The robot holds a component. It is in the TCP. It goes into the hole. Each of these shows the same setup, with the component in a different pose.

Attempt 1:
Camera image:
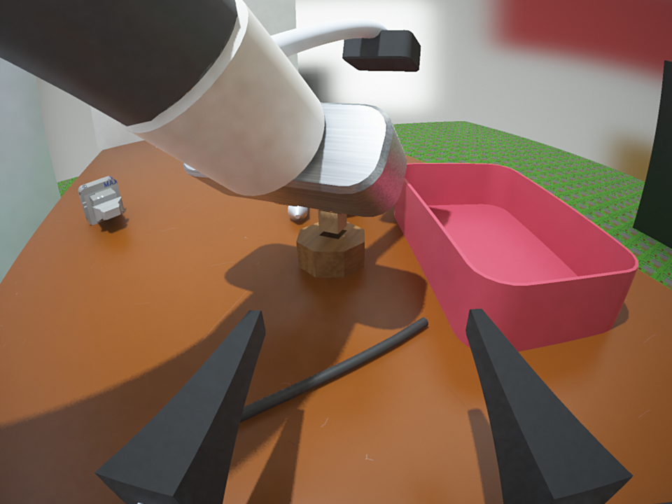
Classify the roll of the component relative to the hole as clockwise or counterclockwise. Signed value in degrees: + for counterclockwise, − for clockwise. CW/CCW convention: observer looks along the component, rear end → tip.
0

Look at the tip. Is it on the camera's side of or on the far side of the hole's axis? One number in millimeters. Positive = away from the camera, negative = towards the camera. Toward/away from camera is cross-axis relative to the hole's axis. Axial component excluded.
0.0
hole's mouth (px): (333, 232)

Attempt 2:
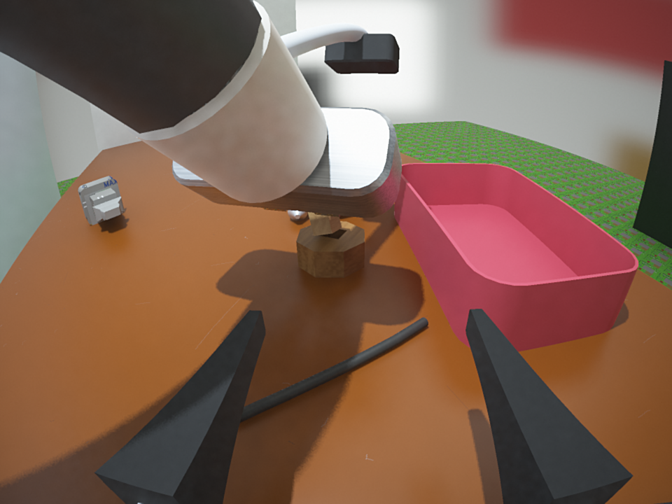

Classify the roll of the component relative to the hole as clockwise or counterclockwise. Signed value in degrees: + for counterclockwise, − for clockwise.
1

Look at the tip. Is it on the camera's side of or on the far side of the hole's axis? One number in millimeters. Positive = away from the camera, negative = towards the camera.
-5.8
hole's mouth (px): (333, 232)

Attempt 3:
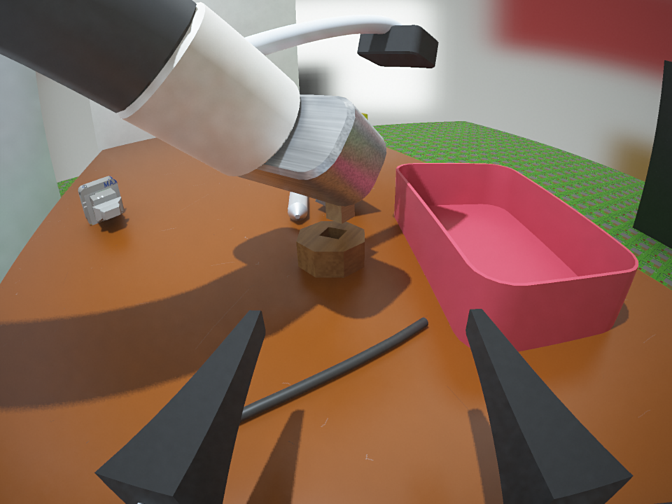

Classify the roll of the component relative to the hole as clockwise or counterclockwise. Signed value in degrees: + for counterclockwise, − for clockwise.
-15

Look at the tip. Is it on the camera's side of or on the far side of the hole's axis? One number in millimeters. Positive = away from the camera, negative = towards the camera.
12.3
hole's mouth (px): (333, 232)

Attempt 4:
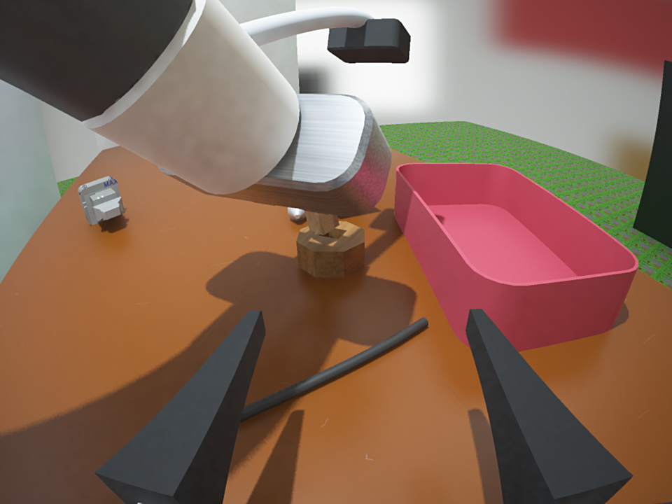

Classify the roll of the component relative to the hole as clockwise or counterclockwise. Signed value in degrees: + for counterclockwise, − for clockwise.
-22

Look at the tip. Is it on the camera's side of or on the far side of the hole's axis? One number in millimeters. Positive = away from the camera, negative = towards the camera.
-11.6
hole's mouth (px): (333, 232)

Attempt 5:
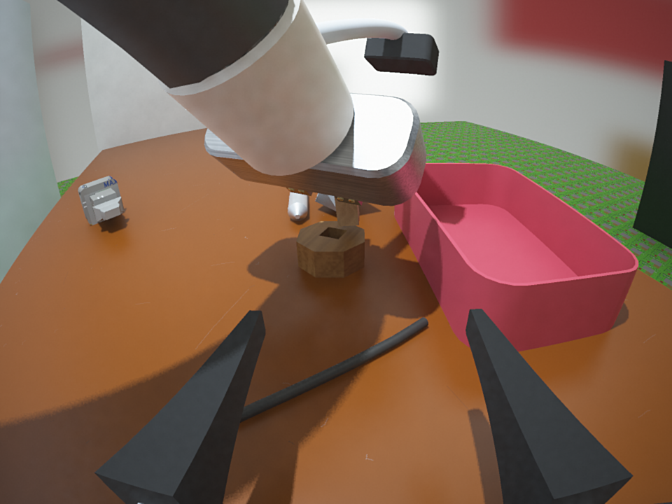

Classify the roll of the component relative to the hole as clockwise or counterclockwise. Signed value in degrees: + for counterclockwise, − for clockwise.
20

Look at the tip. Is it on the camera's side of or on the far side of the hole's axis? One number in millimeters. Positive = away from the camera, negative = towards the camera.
7.7
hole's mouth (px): (333, 232)

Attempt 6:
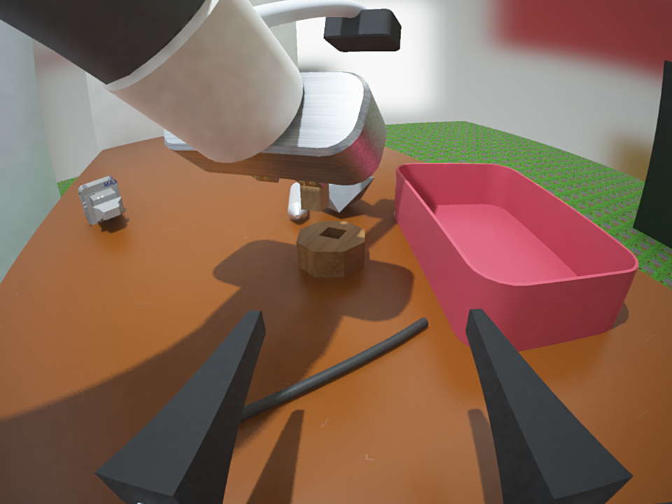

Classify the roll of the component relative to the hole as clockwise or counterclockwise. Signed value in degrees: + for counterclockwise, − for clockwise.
2

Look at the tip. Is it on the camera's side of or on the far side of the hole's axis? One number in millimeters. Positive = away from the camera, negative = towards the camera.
3.1
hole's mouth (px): (333, 232)

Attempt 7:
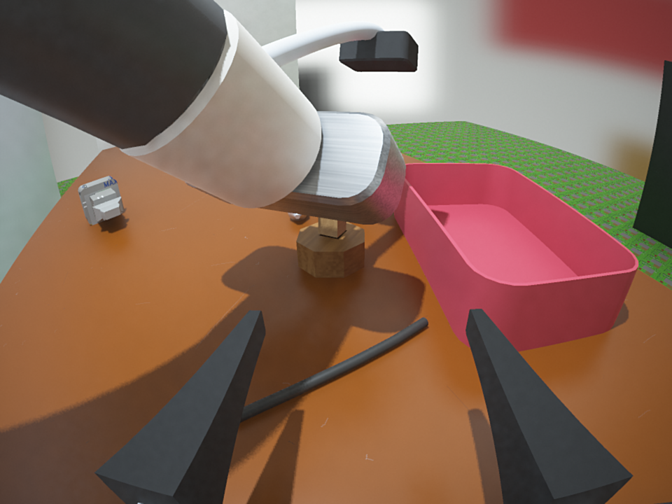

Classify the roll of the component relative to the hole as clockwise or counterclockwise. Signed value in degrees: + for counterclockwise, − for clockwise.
0

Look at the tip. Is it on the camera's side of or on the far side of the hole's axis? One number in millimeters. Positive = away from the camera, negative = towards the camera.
-1.9
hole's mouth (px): (333, 232)

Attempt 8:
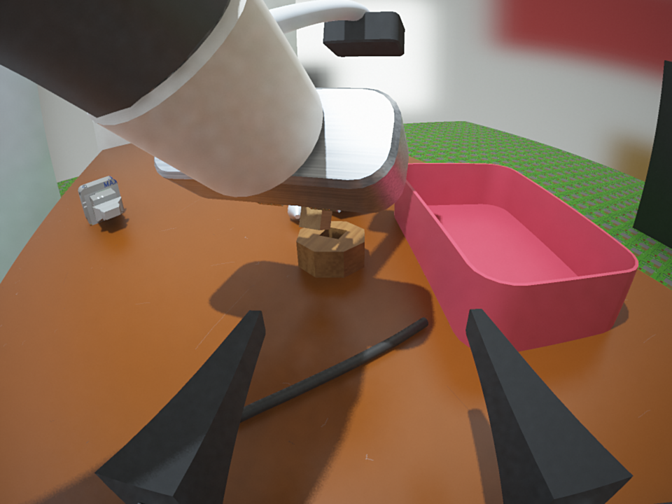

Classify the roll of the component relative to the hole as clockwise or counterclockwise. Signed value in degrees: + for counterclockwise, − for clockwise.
0

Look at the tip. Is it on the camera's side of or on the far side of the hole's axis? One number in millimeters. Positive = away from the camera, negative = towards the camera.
-26.6
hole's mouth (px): (333, 232)
